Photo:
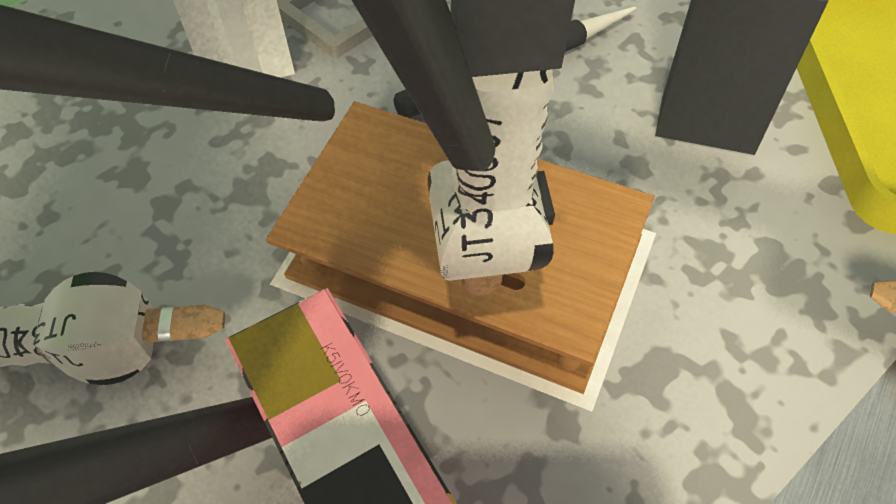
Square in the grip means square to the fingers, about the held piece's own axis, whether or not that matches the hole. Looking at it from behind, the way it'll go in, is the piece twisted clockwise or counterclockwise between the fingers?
counterclockwise
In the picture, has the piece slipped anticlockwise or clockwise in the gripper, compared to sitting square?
anticlockwise
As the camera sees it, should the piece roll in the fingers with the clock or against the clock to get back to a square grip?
with the clock
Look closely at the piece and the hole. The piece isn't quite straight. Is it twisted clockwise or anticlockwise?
anticlockwise
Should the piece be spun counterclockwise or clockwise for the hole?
Clockwise
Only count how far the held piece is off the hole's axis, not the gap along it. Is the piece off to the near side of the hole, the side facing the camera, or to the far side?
near
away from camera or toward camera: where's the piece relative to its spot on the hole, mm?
toward camera, 6 mm
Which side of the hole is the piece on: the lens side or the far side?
the lens side
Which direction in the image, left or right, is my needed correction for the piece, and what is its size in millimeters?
Right, 5 mm
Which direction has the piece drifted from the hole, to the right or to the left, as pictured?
It has drifted to the left.
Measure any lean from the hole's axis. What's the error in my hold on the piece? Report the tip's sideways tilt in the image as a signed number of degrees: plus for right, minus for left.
-3.7°
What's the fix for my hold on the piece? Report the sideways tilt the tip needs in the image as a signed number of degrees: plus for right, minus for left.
3.7°
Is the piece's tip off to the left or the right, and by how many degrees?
The left, 3.7°
